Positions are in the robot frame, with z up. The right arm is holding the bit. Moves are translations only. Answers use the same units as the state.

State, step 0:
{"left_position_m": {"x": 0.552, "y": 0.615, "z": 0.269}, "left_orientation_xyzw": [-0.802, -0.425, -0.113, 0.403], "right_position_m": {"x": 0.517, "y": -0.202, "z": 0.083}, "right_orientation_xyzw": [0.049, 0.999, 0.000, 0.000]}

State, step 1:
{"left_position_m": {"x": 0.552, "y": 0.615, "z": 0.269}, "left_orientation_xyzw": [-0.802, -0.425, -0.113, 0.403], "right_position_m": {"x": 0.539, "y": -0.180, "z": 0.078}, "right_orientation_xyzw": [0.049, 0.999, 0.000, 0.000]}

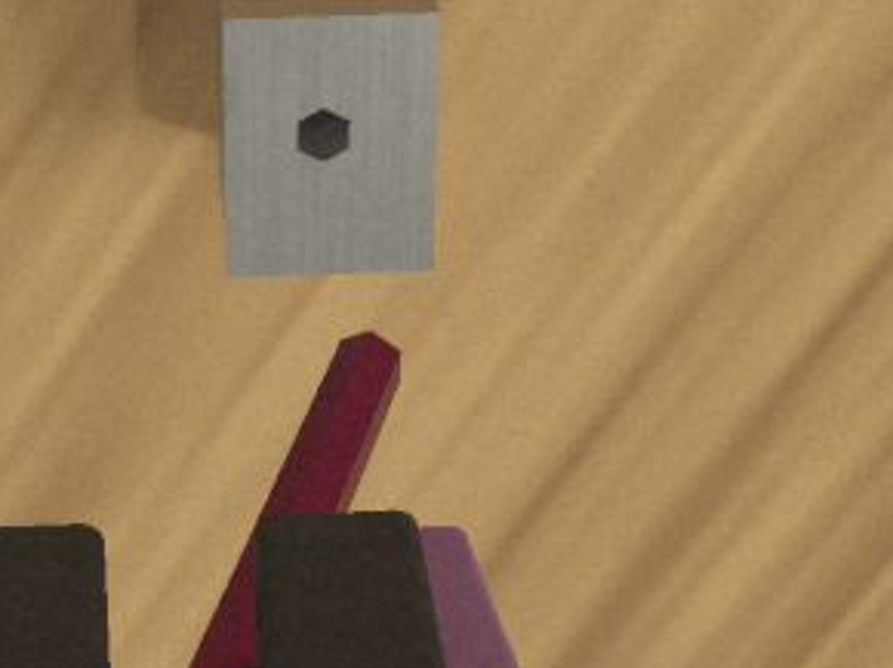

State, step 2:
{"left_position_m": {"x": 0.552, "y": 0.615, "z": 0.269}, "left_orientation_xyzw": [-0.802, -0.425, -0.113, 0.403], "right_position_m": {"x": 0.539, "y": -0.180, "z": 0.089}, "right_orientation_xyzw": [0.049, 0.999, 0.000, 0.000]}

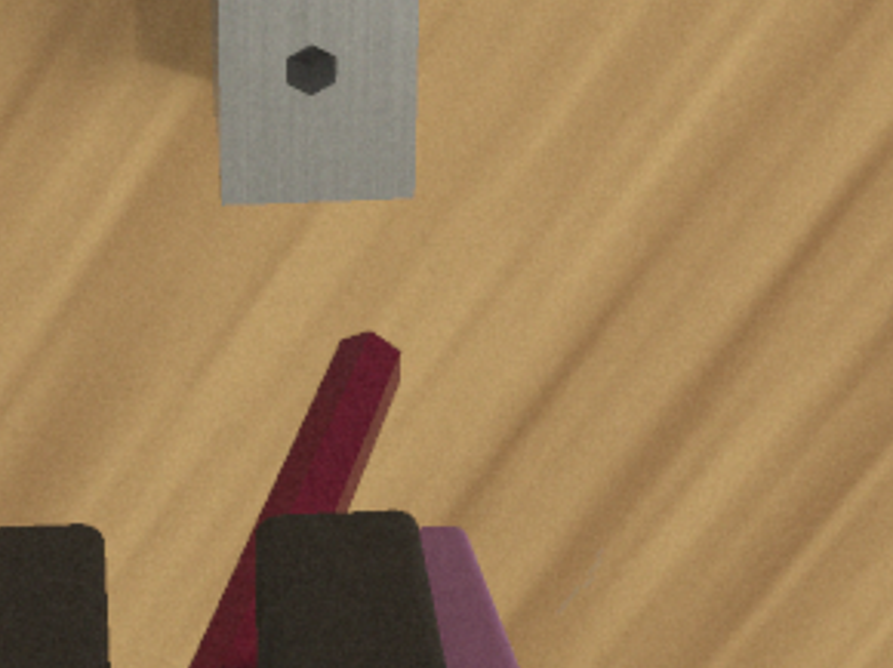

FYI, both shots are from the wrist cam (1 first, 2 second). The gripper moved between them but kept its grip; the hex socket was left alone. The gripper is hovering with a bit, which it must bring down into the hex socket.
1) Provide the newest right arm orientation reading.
[0.049, 0.999, 0.000, 0.000]
